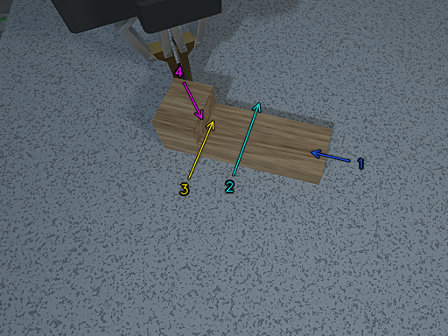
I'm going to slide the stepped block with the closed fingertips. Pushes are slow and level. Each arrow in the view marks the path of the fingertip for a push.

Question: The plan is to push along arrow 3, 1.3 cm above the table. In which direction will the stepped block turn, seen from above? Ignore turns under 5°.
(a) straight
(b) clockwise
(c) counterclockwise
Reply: b
